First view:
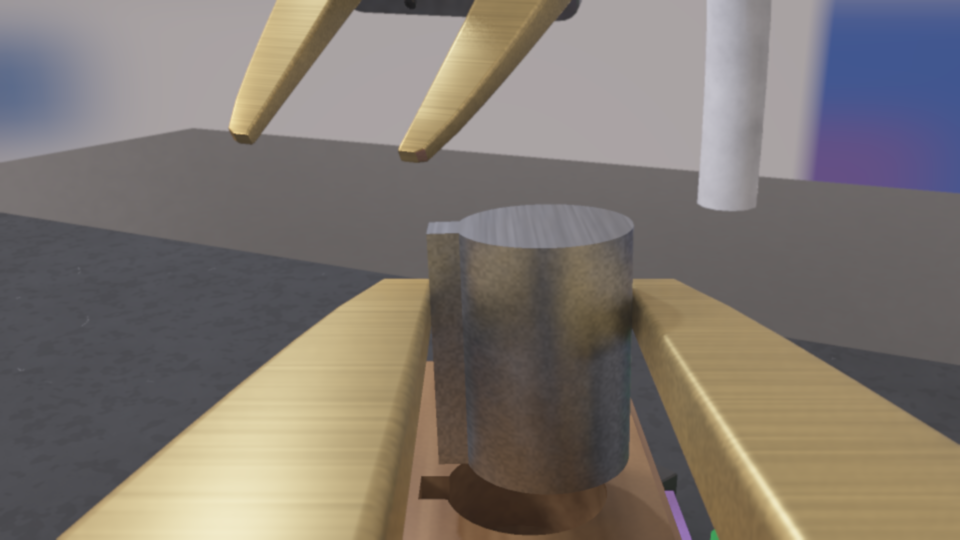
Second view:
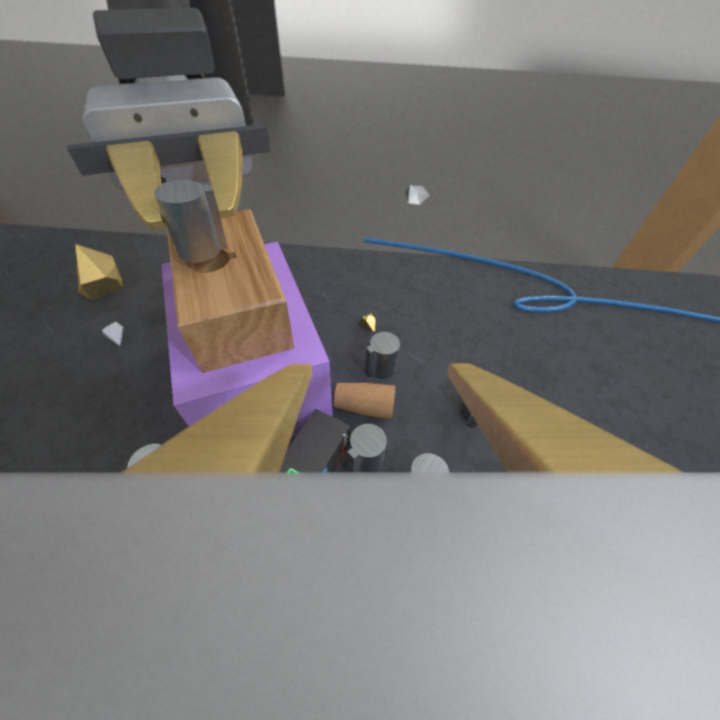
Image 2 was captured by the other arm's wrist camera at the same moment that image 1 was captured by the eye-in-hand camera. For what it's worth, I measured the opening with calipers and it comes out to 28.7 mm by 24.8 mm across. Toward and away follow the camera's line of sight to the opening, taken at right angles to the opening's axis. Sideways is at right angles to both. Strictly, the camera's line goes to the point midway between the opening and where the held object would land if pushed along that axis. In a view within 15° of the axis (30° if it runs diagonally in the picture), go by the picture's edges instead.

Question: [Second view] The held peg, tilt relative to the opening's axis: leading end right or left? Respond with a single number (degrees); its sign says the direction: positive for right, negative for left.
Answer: -2
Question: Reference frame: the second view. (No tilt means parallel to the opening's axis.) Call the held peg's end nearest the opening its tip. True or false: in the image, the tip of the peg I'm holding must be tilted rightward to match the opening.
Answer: True
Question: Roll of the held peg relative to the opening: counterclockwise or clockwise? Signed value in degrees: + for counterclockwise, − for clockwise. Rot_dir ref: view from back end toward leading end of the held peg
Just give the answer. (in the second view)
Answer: 0
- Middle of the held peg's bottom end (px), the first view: [546, 450]
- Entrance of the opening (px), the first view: [525, 487]
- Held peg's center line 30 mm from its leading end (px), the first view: [544, 258]
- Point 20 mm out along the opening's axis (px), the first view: [527, 367]
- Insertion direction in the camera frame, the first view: [0.00, 0.95, 0.30]
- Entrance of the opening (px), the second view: [208, 260]
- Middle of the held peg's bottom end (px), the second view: [199, 249]
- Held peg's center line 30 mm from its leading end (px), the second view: [182, 200]
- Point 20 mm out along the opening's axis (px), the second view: [197, 230]
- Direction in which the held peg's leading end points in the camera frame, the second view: [-0.06, 0.63, 0.78]
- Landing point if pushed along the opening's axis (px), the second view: [203, 259]
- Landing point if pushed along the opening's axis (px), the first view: [545, 491]
